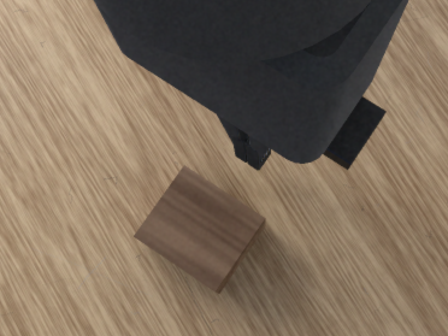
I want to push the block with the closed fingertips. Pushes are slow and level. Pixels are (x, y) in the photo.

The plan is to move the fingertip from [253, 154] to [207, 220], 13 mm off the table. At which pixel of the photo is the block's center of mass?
[202, 231]

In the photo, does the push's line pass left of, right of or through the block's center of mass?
Through it

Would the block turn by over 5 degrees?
No.
